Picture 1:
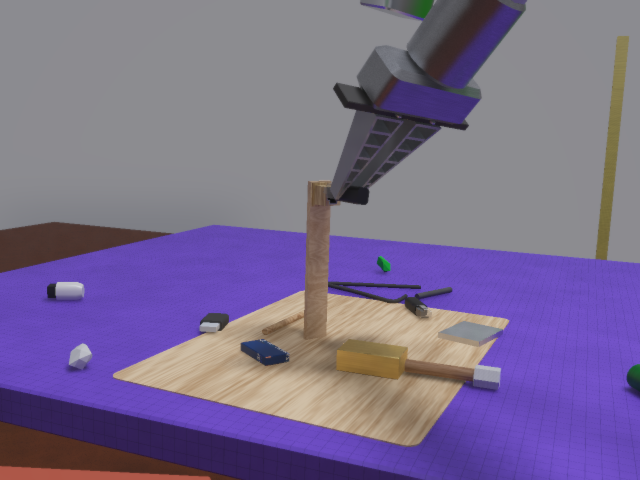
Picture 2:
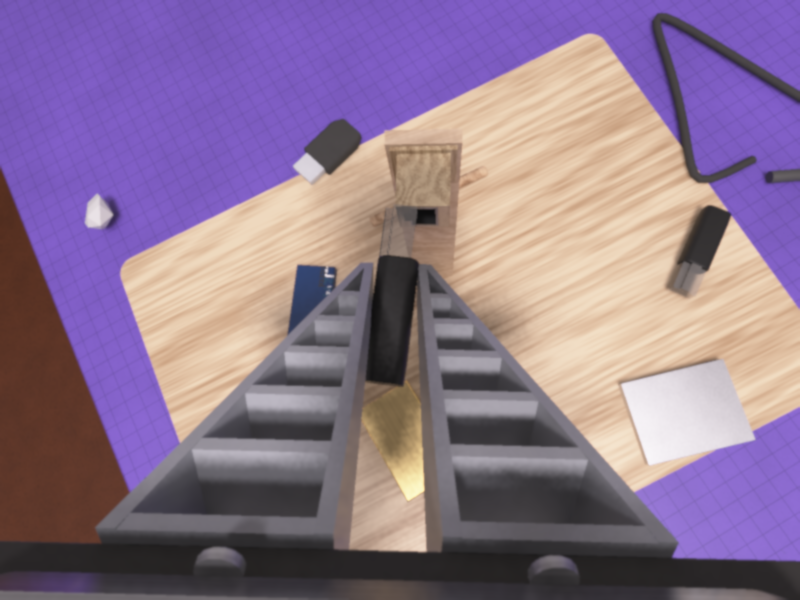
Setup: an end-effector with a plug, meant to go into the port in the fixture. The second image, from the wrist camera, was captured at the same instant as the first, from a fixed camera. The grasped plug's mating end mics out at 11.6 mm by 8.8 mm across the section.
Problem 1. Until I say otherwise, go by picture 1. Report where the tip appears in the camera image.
(329, 190)
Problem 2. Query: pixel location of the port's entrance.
(333, 196)
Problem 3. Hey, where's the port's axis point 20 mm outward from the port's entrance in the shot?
(348, 198)
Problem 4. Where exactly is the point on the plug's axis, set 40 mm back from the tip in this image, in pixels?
(356, 195)
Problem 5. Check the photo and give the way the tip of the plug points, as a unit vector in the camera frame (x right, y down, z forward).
[-0.52, -0.15, 0.84]
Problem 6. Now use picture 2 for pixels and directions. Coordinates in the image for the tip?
(405, 212)
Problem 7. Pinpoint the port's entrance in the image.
(423, 216)
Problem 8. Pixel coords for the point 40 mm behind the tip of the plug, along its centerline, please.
(387, 351)
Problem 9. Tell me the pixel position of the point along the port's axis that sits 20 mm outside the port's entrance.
(422, 282)
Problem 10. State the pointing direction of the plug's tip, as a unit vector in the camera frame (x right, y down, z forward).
[0.12, -0.97, 0.21]
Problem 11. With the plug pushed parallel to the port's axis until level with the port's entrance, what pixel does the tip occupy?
(405, 210)
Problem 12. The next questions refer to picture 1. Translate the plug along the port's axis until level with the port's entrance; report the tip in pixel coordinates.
(328, 190)
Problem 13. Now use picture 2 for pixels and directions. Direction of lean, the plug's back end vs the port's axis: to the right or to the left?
Left
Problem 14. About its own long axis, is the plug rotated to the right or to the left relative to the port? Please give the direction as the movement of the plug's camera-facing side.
Right
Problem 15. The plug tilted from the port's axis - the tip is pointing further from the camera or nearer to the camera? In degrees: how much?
0 degrees
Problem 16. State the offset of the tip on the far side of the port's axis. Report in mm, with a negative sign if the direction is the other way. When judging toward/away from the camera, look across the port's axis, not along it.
-4.6
